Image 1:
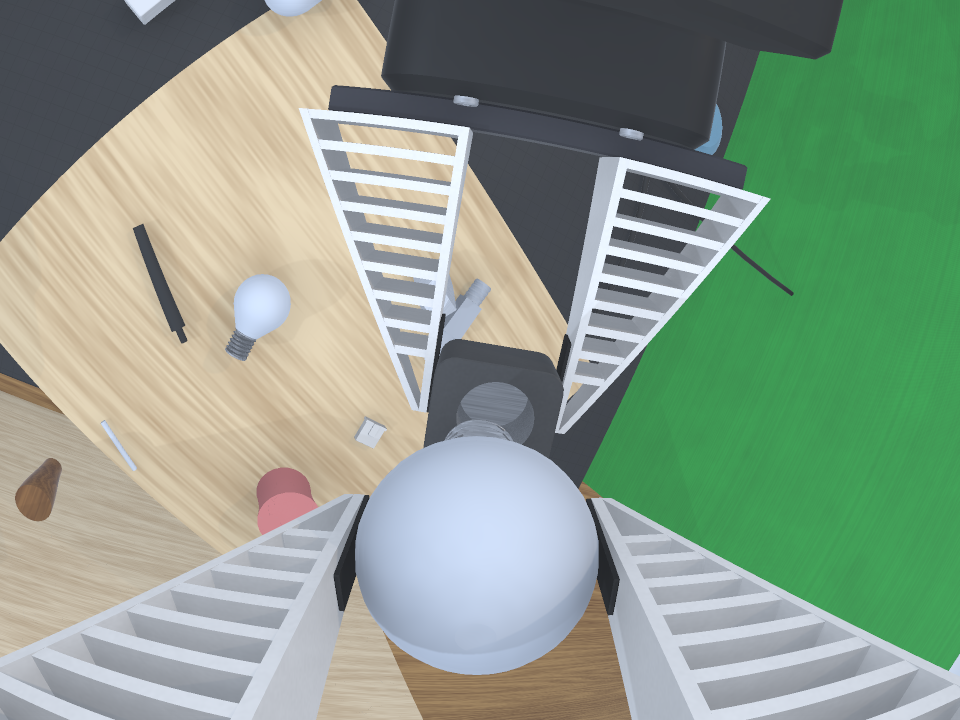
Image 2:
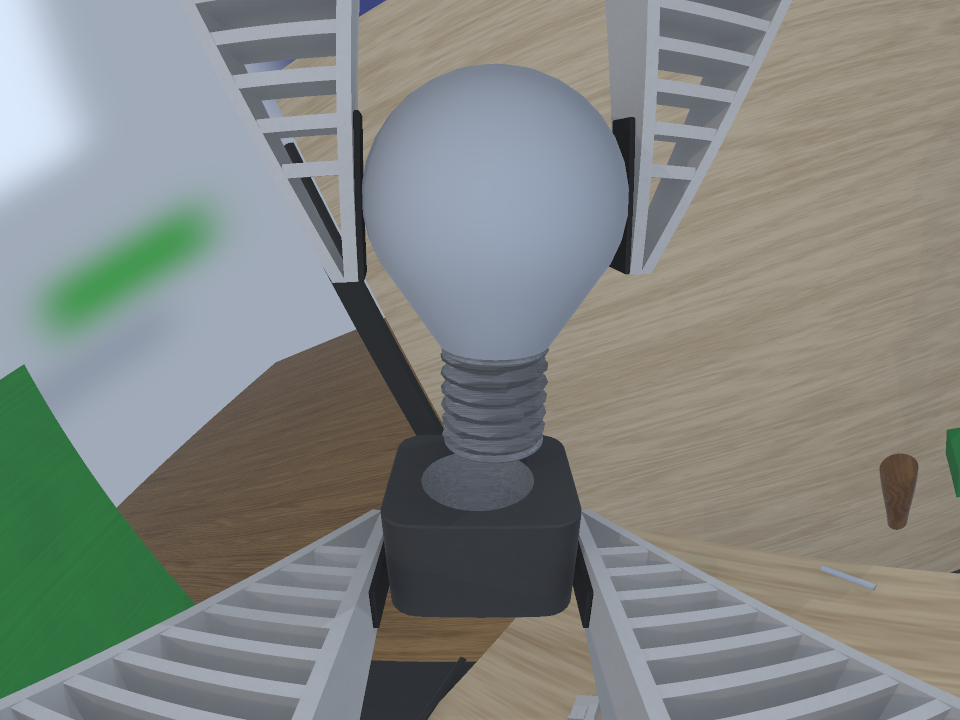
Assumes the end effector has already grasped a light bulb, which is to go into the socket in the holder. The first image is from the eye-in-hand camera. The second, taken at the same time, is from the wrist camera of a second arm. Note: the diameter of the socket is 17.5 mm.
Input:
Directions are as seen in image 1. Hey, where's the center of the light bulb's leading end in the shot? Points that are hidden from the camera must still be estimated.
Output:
(478, 452)
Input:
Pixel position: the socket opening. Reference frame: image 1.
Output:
(495, 419)
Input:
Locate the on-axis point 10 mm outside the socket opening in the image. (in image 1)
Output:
(496, 436)
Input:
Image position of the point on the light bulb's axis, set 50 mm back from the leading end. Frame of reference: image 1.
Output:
(476, 599)
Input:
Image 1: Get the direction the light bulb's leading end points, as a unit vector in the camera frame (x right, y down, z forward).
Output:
[0.00, -0.25, 0.97]
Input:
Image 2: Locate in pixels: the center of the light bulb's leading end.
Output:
(493, 439)
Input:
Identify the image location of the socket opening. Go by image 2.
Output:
(477, 478)
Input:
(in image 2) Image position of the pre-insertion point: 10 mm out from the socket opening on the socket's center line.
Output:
(477, 421)
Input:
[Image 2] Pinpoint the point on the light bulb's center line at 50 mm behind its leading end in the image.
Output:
(495, 121)
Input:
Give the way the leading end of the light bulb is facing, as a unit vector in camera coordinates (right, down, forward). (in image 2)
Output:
[0.00, 0.95, 0.33]
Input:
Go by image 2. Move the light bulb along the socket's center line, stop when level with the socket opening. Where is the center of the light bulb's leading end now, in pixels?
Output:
(493, 455)
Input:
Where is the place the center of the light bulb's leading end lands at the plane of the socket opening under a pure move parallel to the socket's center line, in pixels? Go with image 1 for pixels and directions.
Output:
(478, 446)
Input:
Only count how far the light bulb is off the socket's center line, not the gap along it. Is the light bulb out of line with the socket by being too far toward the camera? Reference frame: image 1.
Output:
No
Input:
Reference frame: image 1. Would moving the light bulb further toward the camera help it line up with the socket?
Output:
Yes
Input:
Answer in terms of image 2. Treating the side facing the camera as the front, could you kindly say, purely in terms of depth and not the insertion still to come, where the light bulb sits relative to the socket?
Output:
Behind it
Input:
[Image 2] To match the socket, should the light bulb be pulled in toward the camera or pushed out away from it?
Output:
Pulled in
